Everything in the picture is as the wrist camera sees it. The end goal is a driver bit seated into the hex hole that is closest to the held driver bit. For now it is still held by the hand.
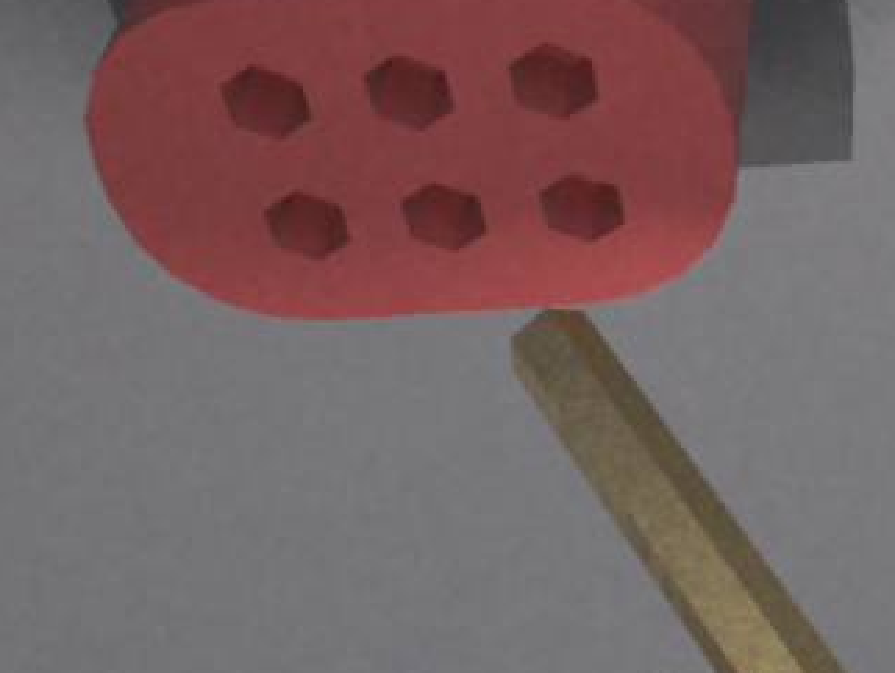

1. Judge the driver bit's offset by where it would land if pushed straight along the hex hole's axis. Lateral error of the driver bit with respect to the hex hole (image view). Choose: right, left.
Right
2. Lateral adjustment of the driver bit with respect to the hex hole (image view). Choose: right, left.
Left
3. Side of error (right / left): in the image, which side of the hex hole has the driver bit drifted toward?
Right
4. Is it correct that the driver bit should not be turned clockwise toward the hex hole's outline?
Yes
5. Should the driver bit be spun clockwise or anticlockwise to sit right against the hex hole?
anticlockwise
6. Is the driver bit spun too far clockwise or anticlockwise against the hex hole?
clockwise
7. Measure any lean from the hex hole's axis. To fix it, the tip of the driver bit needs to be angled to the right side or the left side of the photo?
It needs to be angled to the right side.
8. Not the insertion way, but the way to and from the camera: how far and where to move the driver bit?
2.1 mm closer to the camera
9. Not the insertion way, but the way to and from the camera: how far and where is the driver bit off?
2.1 mm too far from the camera
